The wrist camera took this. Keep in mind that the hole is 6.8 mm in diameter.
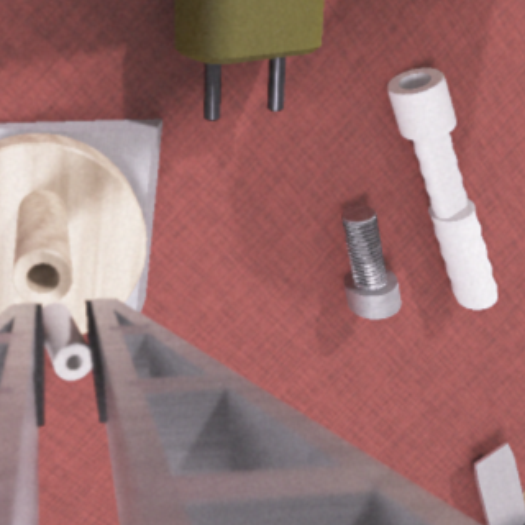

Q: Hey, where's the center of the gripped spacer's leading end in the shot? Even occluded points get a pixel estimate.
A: (53, 318)

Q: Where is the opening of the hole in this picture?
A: (42, 278)

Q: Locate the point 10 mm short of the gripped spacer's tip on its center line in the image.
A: (67, 348)

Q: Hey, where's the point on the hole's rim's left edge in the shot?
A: (25, 278)

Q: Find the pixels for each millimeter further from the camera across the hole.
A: 4.6

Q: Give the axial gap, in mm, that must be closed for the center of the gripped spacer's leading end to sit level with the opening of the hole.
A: 9.5 mm

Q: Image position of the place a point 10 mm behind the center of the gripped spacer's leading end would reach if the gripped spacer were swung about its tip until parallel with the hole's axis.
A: (55, 350)

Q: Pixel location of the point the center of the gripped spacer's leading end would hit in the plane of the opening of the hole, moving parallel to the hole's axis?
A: (52, 292)

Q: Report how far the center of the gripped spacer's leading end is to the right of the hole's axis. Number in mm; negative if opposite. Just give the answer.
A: 1.9

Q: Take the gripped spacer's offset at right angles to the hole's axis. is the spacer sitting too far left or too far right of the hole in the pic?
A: too far right

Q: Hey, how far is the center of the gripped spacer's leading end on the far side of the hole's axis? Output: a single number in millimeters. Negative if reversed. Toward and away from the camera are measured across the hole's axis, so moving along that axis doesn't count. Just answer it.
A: 3.1

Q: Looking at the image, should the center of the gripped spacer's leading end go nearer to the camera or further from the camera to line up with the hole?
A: nearer

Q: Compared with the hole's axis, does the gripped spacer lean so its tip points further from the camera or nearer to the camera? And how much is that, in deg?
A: further, 1°

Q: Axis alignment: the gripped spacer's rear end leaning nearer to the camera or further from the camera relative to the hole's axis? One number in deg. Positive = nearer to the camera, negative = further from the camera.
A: 1

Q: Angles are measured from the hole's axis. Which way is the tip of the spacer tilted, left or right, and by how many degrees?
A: Left, 12 degrees

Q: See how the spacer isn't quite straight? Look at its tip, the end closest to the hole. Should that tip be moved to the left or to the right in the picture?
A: Right
